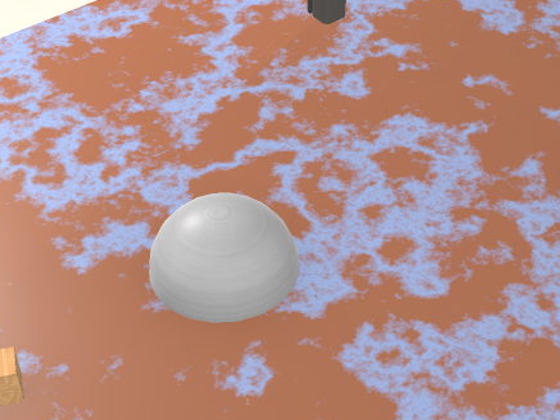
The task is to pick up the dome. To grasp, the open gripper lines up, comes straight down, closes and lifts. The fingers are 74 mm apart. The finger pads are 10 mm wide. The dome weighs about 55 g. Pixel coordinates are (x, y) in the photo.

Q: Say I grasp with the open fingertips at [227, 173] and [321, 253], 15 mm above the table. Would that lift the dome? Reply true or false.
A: false
